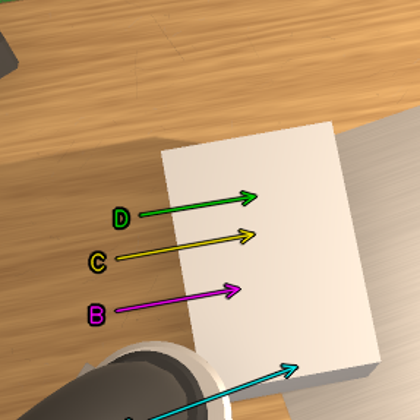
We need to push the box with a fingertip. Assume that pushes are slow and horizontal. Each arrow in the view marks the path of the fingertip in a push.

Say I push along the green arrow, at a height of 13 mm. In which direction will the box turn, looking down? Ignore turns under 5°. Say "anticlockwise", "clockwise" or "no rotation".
clockwise

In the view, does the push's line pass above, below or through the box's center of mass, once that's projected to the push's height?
Above it

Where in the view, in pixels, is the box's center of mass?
[267, 268]

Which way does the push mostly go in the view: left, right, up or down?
right

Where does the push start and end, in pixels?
From [140, 215] to [254, 196]
